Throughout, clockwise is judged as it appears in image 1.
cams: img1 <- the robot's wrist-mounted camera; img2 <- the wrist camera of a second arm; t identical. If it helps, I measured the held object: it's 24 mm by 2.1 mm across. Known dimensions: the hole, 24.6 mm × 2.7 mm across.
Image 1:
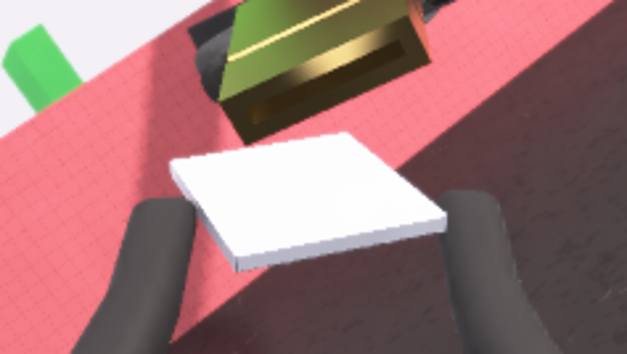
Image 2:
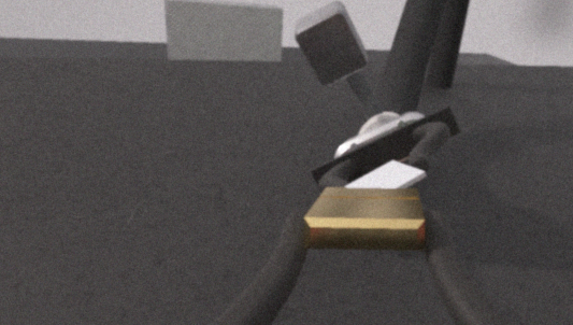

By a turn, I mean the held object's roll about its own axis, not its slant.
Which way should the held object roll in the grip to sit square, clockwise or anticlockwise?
clockwise

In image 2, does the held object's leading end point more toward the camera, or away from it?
toward
